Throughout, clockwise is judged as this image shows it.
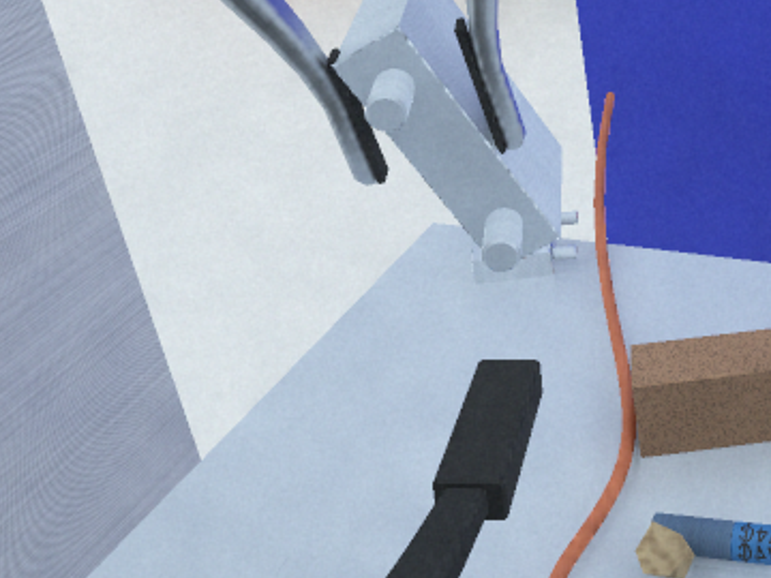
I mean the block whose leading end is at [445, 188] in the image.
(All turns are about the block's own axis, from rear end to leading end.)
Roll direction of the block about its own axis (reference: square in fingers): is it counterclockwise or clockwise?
counterclockwise
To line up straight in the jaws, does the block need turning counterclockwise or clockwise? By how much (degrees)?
clockwise, 17.5 degrees
